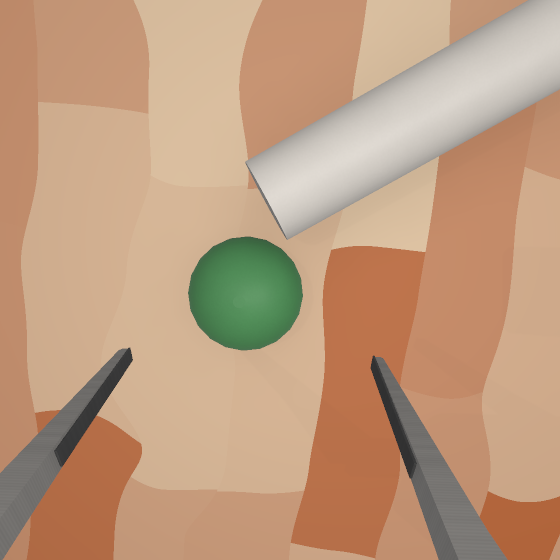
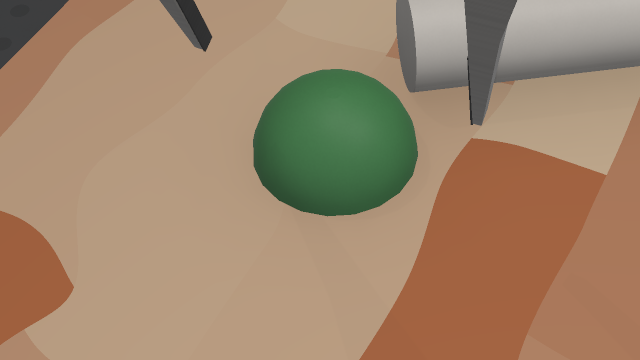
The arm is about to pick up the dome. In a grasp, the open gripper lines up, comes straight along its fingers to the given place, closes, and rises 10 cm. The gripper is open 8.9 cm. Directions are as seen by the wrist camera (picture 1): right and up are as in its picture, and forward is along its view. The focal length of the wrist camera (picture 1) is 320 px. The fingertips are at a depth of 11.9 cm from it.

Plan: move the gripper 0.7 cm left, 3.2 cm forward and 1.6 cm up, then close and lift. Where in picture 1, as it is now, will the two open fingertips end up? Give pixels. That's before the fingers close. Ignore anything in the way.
[148, 303] and [337, 310]

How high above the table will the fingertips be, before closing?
2.2 cm

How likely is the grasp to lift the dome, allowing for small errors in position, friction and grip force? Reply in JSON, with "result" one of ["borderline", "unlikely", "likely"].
{"result": "unlikely"}

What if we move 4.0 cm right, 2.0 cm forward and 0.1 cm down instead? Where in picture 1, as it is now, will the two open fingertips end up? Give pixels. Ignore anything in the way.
[245, 344] and [450, 351]

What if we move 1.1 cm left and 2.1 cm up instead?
[102, 296] and [342, 303]

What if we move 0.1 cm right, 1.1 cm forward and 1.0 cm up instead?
[145, 323] and [365, 330]

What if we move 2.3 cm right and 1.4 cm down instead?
[194, 391] and [433, 399]

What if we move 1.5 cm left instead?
[91, 353] and [331, 361]

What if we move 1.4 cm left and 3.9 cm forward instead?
[140, 335] and [320, 341]

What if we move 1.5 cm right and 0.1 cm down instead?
[172, 355] and [412, 363]
